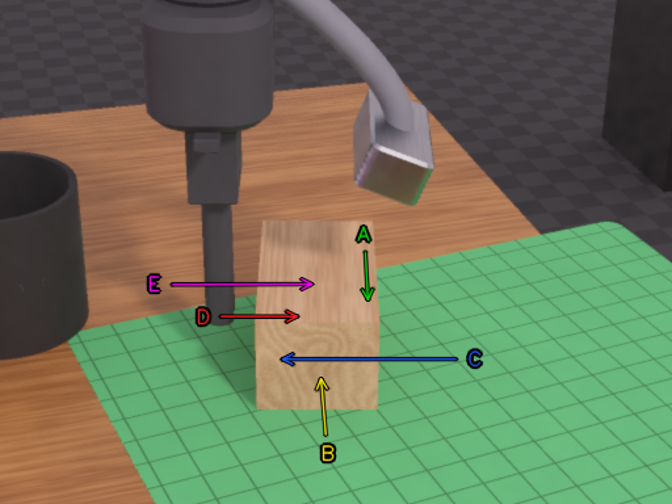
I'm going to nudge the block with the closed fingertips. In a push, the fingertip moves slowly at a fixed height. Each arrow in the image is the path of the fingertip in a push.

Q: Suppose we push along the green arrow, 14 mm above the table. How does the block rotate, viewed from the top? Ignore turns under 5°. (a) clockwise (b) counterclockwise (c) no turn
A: a
